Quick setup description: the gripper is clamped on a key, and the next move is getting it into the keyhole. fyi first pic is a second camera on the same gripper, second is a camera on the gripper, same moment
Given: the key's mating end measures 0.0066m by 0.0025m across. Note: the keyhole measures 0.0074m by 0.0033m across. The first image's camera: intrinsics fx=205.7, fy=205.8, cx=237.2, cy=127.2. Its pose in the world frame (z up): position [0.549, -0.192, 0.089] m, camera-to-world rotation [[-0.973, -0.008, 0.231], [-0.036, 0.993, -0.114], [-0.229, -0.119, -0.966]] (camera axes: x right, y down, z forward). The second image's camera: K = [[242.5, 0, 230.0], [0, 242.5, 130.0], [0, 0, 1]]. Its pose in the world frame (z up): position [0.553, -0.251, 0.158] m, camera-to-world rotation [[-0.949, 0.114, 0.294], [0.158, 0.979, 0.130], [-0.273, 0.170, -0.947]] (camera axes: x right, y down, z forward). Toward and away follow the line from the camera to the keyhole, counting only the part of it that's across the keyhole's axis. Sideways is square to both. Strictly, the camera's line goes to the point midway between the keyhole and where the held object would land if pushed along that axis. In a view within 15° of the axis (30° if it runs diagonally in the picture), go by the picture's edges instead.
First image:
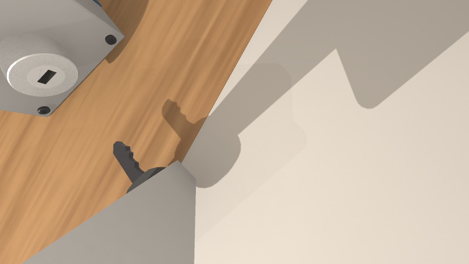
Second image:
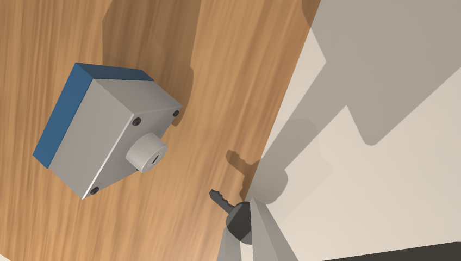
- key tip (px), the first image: (117, 142)
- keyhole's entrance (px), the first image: (47, 77)
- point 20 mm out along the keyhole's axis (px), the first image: (67, 110)
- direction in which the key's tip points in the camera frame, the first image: [-0.64, -0.72, 0.25]
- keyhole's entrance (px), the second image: (155, 159)
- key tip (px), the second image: (210, 190)
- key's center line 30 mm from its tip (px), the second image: (245, 221)
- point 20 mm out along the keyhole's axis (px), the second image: (178, 179)
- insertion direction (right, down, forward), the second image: [-0.76, -0.64, 0.11]
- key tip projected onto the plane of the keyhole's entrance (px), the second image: (165, 151)
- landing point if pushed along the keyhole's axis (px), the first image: (74, 78)
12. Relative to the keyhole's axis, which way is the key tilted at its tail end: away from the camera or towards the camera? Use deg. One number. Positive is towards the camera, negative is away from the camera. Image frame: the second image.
+0.8
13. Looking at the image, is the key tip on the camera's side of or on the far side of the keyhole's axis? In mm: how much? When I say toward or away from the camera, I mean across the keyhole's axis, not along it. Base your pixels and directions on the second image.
far side, 6 mm
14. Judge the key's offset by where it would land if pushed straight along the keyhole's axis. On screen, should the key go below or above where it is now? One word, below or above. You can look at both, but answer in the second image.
below
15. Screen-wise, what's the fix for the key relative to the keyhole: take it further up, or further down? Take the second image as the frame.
Take it further down on the screen.
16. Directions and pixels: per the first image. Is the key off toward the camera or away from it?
away
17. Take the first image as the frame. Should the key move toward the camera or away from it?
toward
